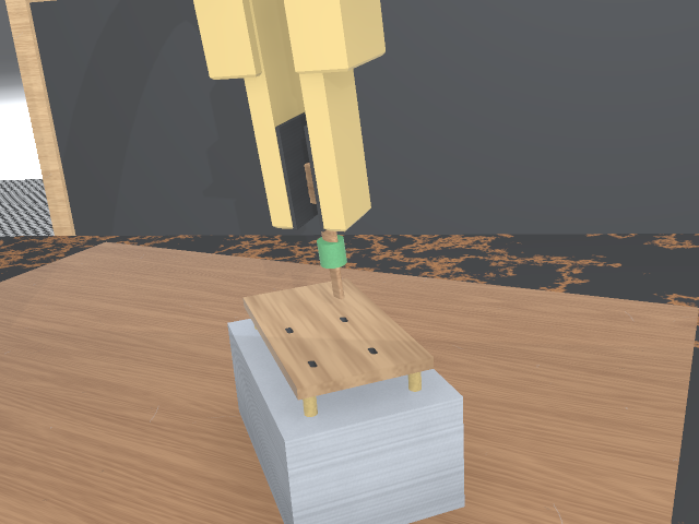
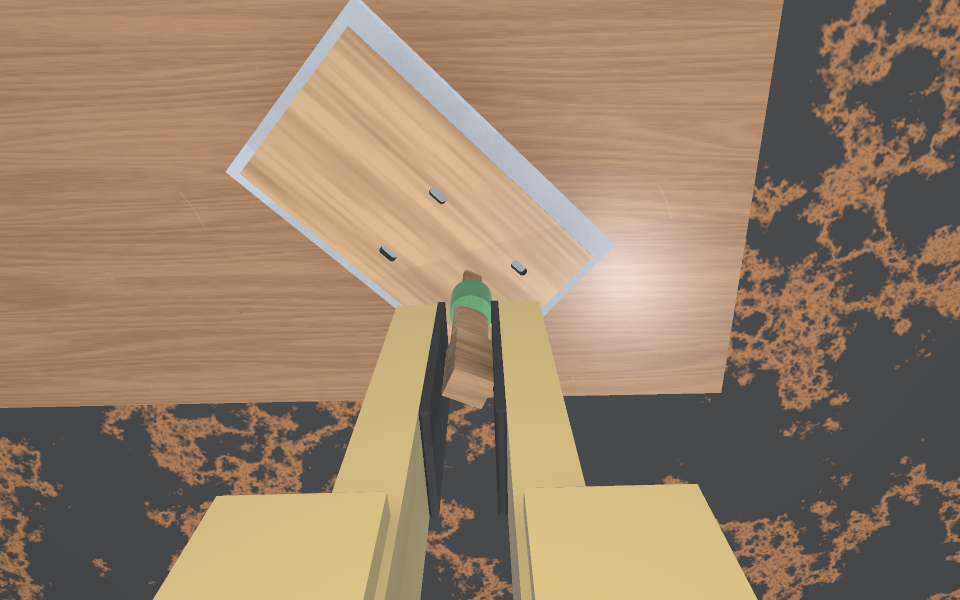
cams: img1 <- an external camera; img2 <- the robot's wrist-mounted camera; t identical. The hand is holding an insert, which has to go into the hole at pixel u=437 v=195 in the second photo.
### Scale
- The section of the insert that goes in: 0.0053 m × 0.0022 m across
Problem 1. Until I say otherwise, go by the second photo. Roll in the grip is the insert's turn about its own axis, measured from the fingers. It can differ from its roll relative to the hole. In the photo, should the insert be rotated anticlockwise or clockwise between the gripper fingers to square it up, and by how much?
It should be rotated 25° anticlockwise between the fingers.

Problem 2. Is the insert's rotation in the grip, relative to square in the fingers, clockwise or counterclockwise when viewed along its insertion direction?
Clockwise

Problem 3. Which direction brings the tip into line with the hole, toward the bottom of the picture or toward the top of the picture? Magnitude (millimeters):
up, 20 mm

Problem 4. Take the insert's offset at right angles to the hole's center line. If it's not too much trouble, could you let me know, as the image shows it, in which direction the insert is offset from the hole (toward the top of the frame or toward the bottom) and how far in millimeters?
Toward the bottom of the frame, 20 mm

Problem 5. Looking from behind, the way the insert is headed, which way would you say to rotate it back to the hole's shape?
Clockwise.

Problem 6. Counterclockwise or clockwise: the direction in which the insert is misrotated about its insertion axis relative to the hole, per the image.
counterclockwise

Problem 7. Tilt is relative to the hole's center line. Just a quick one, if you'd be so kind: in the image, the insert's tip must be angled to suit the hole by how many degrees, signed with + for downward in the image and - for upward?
+7°

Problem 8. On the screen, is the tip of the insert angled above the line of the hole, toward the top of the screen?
Yes
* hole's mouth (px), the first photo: (343, 319)
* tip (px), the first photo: (339, 297)
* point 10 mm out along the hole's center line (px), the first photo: (342, 297)
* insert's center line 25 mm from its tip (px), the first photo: (329, 237)
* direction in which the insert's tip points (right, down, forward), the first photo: [0.13, 0.91, 0.40]
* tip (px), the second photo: (472, 275)
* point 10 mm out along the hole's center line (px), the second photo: (435, 200)
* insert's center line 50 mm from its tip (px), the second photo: (468, 377)
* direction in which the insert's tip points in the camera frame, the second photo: [0.00, -0.42, 0.91]
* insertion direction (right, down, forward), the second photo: [-0.02, -0.32, 0.95]
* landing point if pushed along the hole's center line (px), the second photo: (472, 259)
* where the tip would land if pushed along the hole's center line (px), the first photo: (342, 341)

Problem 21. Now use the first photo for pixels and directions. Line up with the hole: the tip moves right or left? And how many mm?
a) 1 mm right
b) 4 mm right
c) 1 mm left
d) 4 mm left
a

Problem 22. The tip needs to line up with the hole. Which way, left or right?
right
